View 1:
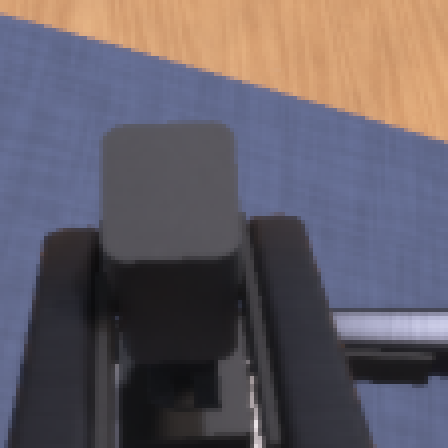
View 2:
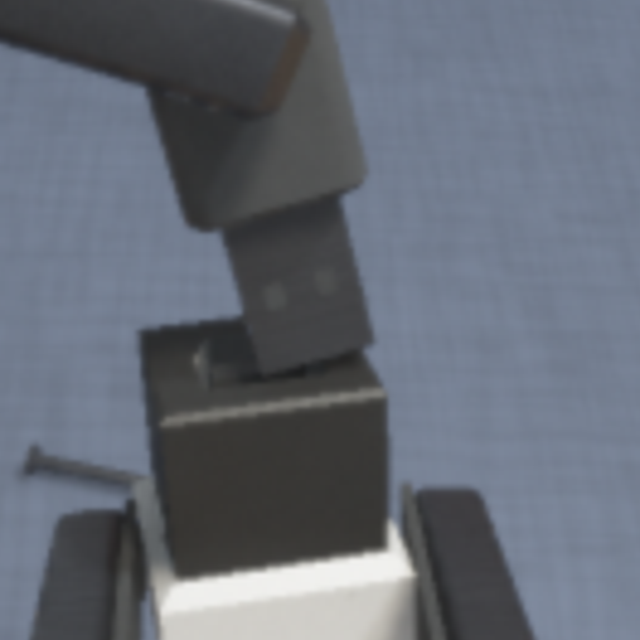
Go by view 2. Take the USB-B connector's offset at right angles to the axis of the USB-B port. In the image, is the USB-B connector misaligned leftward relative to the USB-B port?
No
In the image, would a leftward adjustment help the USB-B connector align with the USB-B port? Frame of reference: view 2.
Yes
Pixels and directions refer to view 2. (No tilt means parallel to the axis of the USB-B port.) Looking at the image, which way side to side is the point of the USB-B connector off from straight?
Right
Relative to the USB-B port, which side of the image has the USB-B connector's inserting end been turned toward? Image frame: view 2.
Right
